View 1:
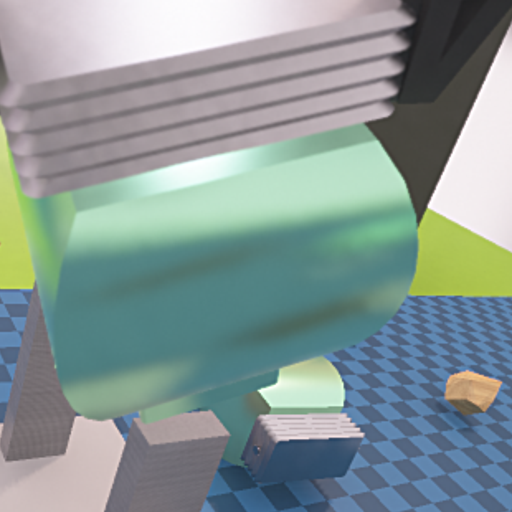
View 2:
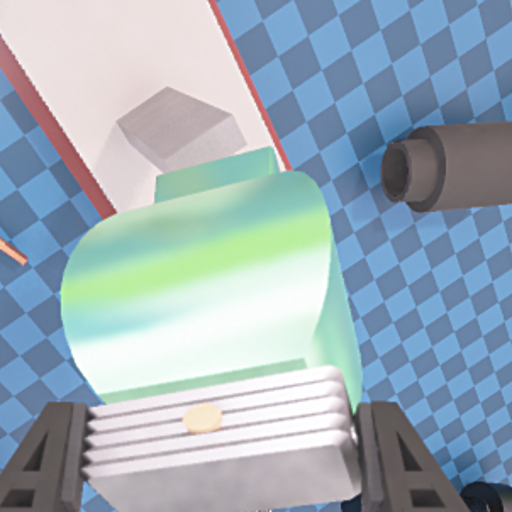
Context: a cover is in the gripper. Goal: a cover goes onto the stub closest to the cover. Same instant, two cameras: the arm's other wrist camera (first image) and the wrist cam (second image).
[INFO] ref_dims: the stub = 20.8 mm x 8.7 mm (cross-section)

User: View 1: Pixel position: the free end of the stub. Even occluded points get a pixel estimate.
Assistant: (182, 426)
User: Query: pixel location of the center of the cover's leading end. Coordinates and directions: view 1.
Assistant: (199, 370)
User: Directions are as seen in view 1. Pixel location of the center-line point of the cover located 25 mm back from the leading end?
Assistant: (196, 294)
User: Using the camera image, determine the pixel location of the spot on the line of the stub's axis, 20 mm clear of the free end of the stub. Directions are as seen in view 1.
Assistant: (208, 351)
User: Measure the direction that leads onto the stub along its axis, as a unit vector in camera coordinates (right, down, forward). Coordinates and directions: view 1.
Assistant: [-0.28, 0.88, 0.38]
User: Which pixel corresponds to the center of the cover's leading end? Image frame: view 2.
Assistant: (222, 187)
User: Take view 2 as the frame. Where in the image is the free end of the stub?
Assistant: (206, 152)
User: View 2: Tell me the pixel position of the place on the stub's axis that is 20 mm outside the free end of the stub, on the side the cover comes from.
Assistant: (232, 168)
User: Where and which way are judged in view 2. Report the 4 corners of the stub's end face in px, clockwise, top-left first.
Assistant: (164, 160), (232, 114), (247, 144), (181, 189)
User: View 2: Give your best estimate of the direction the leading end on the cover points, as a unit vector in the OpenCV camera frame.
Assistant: [0.00, -0.84, 0.55]
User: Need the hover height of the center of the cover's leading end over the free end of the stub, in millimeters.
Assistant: 17.8
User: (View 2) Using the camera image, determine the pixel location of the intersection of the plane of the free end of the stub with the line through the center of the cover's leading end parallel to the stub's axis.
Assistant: (201, 172)
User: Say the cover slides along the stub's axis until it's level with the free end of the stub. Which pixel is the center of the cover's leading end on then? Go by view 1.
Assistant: (175, 438)
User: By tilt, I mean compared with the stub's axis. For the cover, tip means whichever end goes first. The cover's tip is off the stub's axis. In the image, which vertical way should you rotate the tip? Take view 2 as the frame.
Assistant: Down
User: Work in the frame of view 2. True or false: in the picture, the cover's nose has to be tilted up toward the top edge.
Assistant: False
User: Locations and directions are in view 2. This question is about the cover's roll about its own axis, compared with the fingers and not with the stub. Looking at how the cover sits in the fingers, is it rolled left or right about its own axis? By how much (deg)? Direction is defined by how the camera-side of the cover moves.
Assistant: 17° left
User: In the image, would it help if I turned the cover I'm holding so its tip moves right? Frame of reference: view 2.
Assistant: No
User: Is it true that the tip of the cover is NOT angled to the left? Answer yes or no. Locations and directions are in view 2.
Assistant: yes
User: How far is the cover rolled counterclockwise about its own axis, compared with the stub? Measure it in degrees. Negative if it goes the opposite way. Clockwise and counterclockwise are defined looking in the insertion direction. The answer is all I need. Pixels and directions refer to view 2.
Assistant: -8
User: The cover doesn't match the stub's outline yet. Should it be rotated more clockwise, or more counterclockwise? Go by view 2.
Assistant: It should be rotated more counterclockwise.
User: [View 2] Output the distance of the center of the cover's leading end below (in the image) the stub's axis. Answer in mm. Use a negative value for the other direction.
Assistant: 4.9
